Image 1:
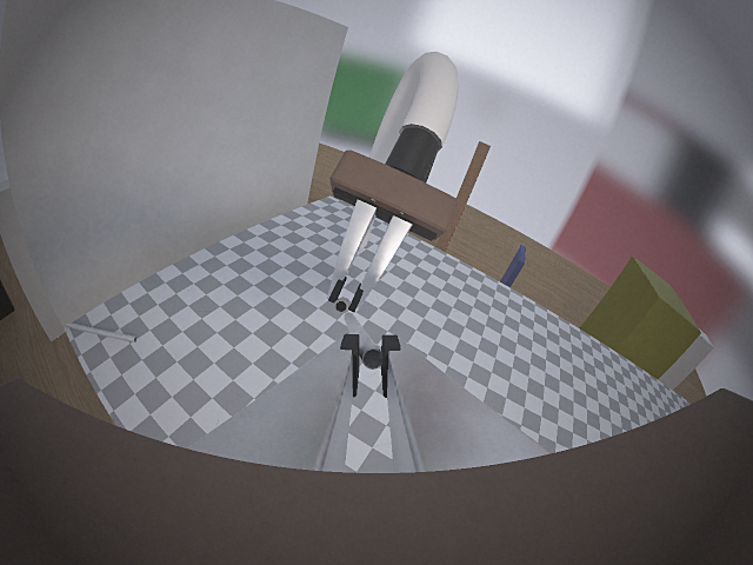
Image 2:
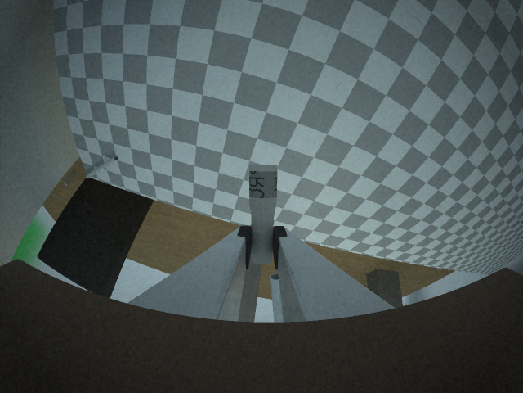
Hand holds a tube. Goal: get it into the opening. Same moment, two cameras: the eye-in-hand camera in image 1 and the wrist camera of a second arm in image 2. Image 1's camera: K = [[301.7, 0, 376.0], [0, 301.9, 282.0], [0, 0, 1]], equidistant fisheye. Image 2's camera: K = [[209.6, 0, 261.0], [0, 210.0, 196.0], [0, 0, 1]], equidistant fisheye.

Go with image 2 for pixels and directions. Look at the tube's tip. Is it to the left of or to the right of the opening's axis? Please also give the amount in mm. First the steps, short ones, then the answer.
Tip at [276, 276], opening at [261, 259]
Gap along the axis ≈ 17.7 mm
Pushed straight in, it lands at [277, 256]
Its miss has a component of 15.6 px to the right
Scale that way ≈ 1.33 px/mm
Offset = 15.6 / 1.33 = 11.7 mm
So: right, 11.7 mm
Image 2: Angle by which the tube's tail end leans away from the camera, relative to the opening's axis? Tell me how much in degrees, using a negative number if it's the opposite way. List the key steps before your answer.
Tip at [276, 276]
30 mm back along its center line: [278, 305]
If it were straight, that would be at [274, 306]
The difference has a component of 0.4 px further from the camera
At about 0.69 px/mm, that's 0.4 / 0.69 = 0.6 mm
Its tail end leans asin(0.6 / 30) = 1° that way, so its tip points nearer to the camera
So: 1
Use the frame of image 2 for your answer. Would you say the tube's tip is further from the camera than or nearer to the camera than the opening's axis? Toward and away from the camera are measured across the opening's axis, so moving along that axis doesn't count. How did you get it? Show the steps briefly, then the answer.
Tip at [276, 276], opening at [261, 259]
Gap along the axis ≈ 17.7 mm
Pushed straight in, it lands at [277, 256]
Its miss has a component of 3.3 px further from the camera
Scale that way ≈ 0.55 px/mm
Offset = 3.3 / 0.55 = 6.0 mm
So: further
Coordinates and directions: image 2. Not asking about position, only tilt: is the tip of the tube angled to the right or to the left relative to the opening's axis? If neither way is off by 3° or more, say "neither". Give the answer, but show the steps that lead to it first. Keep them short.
Tip at [276, 276]
30 mm back along its center line: [278, 305]
If it were straight, that would be at [274, 306]
The difference has a component of 3.5 px to the right
At about 1.17 px/mm, that's 3.5 / 1.17 = 3.0 mm
Its tail end leans asin(3.0 / 30) = 6° that way, so its tip points to the left
So: left
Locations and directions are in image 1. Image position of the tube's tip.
[348, 317]
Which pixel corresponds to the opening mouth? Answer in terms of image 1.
[341, 306]
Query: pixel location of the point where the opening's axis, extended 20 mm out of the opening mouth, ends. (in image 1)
[340, 307]
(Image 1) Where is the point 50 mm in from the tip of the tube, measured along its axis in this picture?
[353, 324]
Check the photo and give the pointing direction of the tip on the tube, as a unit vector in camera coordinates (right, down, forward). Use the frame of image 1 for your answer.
[-0.16, 0.00, 0.99]
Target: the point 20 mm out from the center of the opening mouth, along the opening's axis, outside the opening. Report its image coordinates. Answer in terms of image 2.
[261, 282]
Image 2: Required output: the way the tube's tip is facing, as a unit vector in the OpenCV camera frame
[-0.09, -0.98, -0.15]
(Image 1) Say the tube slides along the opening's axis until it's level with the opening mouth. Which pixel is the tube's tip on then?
[349, 316]
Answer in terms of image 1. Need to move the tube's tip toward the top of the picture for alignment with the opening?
yes
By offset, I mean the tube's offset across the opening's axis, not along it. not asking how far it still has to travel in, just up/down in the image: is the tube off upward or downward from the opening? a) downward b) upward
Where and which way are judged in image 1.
a
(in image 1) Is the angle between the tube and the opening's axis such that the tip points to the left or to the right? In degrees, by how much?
left, 5°
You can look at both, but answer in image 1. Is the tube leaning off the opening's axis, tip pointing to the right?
no
